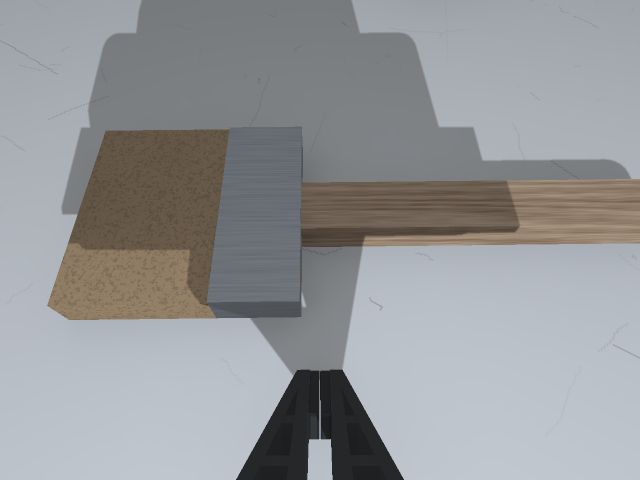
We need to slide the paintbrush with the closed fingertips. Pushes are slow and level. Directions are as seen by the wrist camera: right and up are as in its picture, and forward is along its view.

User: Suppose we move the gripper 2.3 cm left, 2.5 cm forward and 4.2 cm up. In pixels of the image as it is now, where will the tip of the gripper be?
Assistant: (250, 229)

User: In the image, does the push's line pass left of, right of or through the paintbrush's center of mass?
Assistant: Left of it

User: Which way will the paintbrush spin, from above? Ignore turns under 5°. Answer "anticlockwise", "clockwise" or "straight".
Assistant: clockwise
